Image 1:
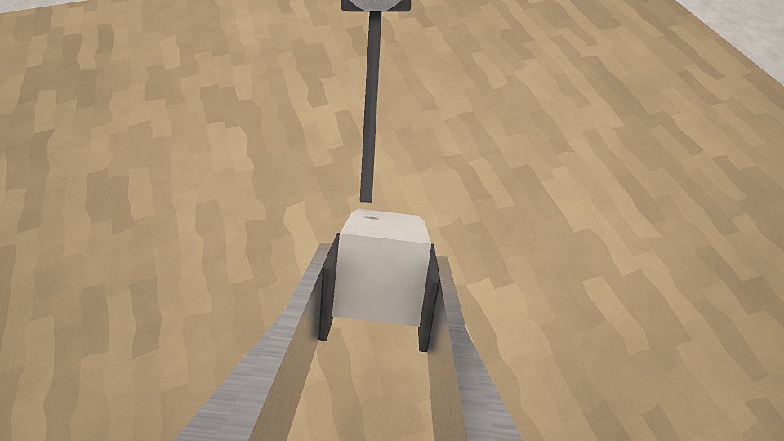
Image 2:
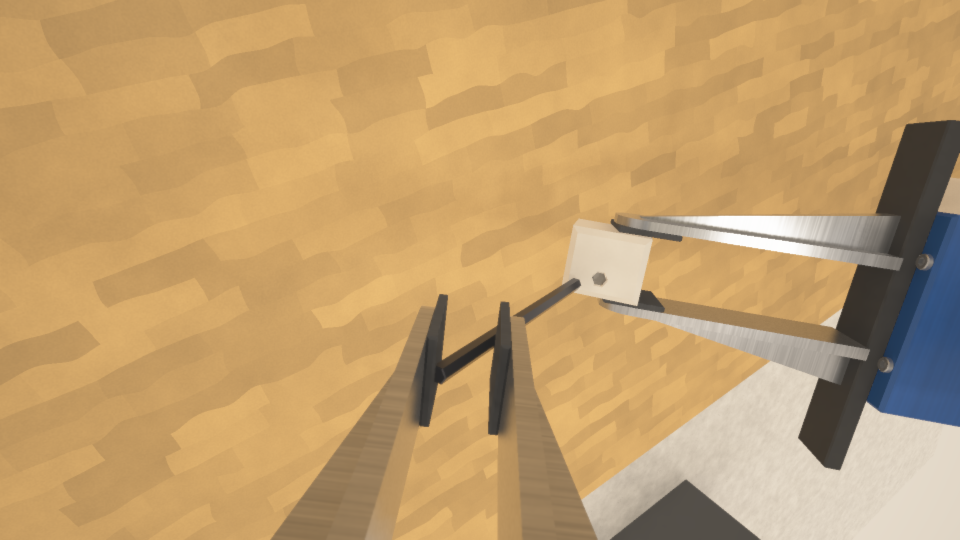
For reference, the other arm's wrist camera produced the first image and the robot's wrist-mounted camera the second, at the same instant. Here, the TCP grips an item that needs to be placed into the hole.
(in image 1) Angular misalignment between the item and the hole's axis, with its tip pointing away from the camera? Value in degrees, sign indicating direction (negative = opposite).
-15
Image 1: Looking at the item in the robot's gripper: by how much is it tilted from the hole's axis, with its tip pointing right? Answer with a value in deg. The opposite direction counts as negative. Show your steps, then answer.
Tip at (366, 202)
50 mm back along its center line: (374, 32)
If it were straight, that would be at (385, 15)
The difference has a component of 9.9 px left
At about 3.61 px/mm, that's 9.9 / 3.61 = 2.7 mm
Its tail end leans asin(2.7 / 50) = 3° that way, so its tip points right
=> +3
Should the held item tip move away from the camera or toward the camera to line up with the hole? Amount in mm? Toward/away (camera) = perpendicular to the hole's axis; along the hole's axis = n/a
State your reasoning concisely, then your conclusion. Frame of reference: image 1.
Image 1: tip at (366, 202), hole at (371, 217)
Image 2: tip at (575, 283), hole at (599, 279)
Let g be the gap along the axis, d the offset away from image 1's camera, and s the offset to the right in image 1
s ≈ -2.0 mm
In image 1 it looks 4.0 mm out along the axis: 0.98 g + 0.21 d = 4.0
In image 2 it looks -6.9 mm across the axis (right is positive): -1.0 d - 0.05 s = -6.9
Solving: g = 2.6 mm, d = 7.0 mm
=> toward, 7.0 mm
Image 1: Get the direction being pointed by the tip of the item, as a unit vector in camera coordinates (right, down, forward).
[-0.05, 1.00, -0.04]
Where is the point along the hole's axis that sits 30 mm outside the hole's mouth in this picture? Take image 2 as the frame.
(594, 303)
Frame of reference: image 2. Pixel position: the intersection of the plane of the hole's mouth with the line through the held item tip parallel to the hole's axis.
(576, 281)
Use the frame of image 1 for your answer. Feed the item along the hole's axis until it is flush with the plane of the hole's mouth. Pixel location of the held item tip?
(365, 211)
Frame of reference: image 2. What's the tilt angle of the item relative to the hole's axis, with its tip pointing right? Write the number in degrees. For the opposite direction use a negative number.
+15
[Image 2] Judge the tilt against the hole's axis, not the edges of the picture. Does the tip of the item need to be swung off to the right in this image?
No.
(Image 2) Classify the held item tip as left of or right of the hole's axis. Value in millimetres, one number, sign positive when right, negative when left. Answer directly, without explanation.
-7.2
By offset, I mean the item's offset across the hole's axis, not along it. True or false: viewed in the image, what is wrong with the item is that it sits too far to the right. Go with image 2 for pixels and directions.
False
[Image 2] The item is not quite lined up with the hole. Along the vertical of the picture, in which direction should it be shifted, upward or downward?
Upward
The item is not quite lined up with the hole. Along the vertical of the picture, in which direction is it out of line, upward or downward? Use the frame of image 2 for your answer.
Downward
